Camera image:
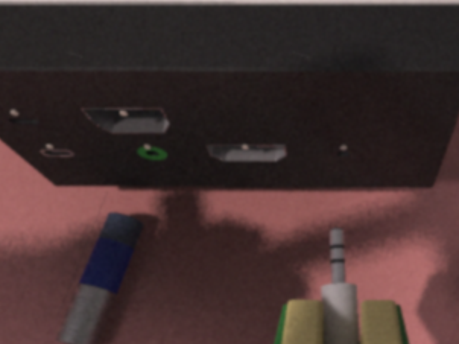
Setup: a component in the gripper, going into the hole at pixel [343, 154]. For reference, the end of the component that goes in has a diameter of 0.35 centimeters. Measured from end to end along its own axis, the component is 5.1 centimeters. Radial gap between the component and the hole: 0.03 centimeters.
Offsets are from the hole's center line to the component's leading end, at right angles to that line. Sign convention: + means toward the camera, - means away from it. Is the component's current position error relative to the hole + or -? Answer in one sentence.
The error is +.
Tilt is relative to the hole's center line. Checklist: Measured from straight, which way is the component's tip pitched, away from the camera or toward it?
The tip is pitched 4.3° toward the camera.
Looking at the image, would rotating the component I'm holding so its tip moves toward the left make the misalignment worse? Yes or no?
Yes
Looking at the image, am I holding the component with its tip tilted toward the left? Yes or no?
Yes
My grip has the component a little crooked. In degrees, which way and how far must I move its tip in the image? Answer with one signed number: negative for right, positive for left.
-3.1°
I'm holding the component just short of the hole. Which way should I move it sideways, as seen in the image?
Right.
